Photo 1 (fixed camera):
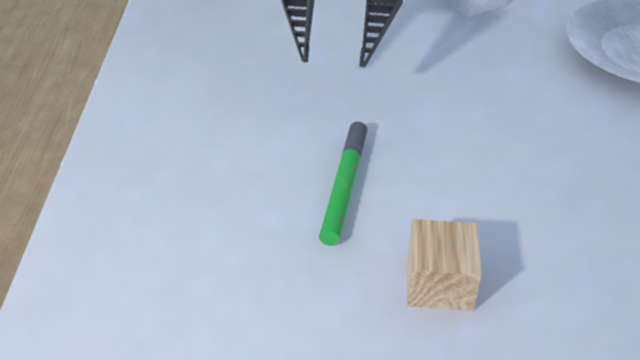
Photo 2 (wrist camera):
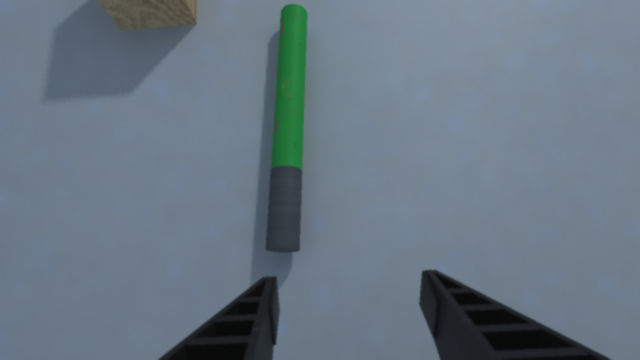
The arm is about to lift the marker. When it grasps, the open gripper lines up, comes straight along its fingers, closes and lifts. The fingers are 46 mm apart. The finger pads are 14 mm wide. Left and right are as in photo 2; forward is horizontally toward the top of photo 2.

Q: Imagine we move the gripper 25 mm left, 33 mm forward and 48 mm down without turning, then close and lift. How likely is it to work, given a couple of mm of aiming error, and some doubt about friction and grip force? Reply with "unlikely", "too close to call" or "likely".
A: likely

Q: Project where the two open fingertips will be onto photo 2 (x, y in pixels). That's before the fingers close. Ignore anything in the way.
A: [238, 224] and [335, 220]
